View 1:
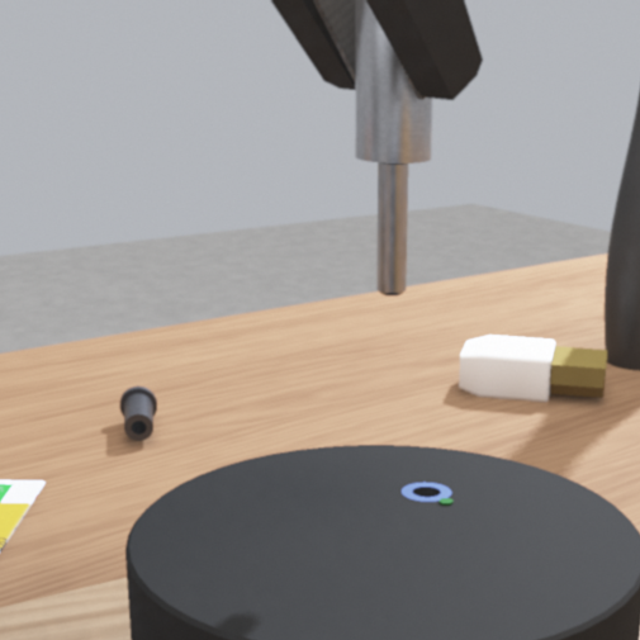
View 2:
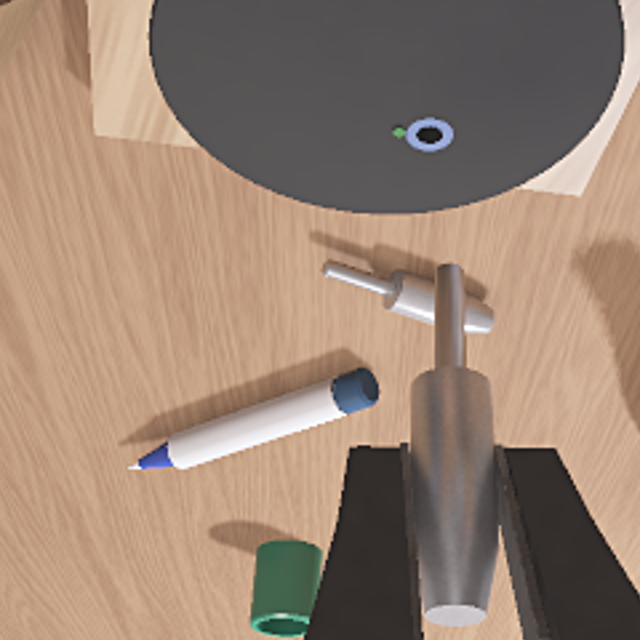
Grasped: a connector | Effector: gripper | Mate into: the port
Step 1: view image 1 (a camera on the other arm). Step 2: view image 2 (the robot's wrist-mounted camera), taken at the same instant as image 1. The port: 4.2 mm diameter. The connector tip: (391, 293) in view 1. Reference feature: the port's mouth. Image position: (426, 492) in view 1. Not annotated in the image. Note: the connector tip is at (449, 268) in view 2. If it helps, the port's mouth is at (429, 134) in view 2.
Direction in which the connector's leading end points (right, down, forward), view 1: [-0.03, 0.92, 0.39]
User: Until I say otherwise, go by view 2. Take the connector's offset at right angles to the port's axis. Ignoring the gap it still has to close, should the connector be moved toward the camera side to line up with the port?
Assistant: No
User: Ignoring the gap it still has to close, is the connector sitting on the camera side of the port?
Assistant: Yes
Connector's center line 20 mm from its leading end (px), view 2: (451, 402)
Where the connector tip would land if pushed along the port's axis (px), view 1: (386, 498)
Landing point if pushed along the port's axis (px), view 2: (443, 107)
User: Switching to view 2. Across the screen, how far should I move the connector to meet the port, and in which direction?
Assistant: 2.3 mm to the left
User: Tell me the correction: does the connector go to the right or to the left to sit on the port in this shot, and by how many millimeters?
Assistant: To the left, 2.3 millimeters
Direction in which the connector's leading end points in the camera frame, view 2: [0.02, -0.74, 0.67]
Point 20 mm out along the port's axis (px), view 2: (431, 236)
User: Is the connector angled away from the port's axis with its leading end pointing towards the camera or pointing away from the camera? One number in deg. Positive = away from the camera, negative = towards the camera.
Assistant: 1
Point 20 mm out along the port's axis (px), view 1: (431, 360)
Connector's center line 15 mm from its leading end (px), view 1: (393, 181)
